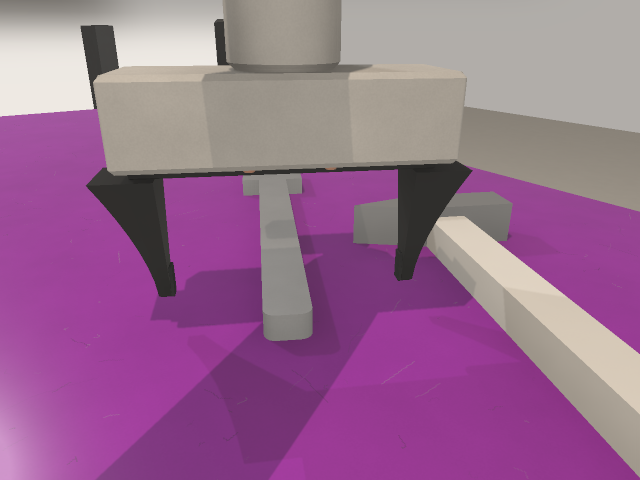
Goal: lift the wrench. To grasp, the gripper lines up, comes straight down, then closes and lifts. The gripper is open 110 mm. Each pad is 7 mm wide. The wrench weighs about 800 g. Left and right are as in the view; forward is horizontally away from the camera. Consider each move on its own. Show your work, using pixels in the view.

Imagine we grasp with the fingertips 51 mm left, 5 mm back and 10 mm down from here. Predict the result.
Open fingertips: (70, 316) and (296, 299)
Their height above the table: 6 mm
Way in: a finger hits the wrench at (298, 285).
Answer: A finger hits the wrench on the way in.

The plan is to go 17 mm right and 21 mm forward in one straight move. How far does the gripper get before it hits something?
Path of the gripper's tip: (289, 285) to (322, 266)
Height above the table: 16 mm to 16 mm
Nothing is in the way.
Answer: All the way

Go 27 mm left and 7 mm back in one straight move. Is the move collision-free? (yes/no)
Path of the gripper's tip: (289, 285) to (233, 291)
Height above the table: 16 mm to 16 mm
Nothing is in the way.
Answer: yes
